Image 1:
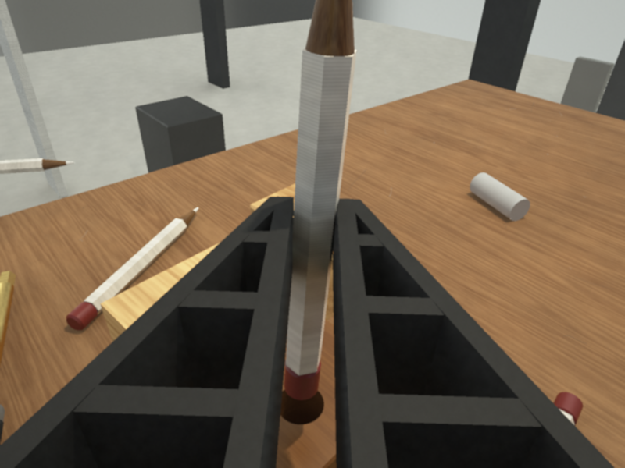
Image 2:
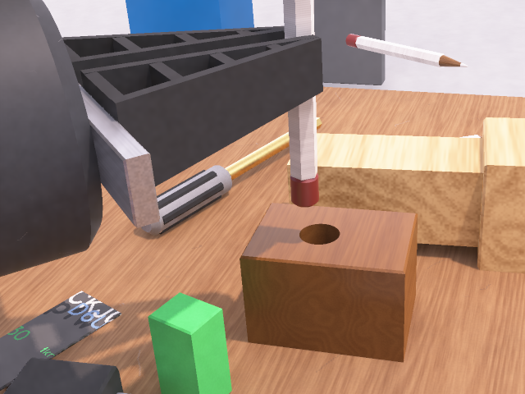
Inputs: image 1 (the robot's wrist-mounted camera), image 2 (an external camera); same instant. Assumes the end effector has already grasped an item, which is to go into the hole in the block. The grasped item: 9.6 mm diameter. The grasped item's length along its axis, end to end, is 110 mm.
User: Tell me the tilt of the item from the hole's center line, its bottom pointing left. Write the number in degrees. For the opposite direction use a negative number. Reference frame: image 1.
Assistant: 2

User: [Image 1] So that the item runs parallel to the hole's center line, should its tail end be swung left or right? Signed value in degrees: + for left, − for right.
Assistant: 2

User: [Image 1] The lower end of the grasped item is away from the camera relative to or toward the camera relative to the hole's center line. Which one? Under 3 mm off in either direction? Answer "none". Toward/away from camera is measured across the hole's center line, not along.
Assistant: toward

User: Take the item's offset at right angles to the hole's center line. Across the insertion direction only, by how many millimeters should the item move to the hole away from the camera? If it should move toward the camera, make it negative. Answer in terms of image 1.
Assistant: +5.3 mm
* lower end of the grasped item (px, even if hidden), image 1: (301, 387)
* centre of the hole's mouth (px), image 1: (300, 403)
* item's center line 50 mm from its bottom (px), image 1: (313, 241)
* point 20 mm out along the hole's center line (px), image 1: (301, 359)
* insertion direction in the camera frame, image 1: [-0.03, 0.82, 0.57]
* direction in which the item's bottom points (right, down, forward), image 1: [-0.07, 0.81, 0.58]
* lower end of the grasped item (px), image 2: (305, 201)
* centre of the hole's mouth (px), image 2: (319, 234)
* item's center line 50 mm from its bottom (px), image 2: (300, 63)
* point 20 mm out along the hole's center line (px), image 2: (317, 183)
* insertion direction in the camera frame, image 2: [0.08, 0.89, 0.46]
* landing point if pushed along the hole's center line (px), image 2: (307, 238)
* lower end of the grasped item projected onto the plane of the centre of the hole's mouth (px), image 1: (300, 418)
